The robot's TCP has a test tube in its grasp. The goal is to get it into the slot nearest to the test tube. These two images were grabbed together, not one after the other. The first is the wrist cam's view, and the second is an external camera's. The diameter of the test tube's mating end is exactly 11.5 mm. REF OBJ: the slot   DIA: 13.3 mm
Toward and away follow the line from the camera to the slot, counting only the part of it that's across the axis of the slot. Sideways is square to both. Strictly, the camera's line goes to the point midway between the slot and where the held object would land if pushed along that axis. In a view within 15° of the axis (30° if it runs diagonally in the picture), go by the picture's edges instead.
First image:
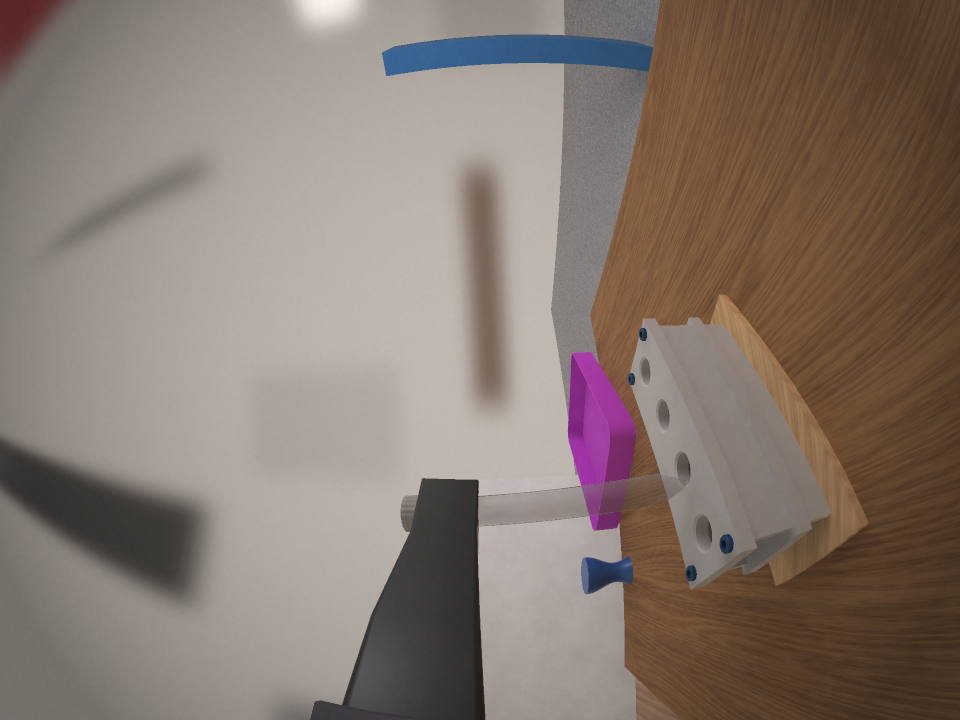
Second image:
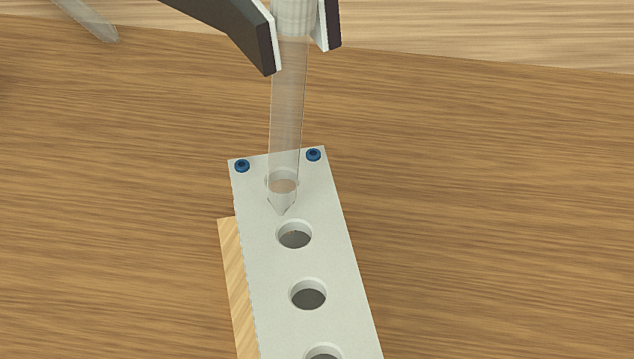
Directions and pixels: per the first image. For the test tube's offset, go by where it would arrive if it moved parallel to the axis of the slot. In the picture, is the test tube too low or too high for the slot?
It's too low in the picture.
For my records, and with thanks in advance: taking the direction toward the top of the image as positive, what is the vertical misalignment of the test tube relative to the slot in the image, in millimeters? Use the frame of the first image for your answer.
-6 mm
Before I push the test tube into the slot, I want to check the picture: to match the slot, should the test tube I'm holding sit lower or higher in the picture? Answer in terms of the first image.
higher
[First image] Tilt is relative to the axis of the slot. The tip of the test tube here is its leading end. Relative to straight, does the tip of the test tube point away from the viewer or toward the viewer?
toward
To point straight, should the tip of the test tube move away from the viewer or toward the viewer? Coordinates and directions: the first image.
away
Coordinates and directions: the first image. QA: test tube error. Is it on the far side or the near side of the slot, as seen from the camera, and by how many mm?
Near side, 8 mm
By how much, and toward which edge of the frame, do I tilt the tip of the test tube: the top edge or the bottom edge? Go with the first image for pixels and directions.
3° toward the bottom edge
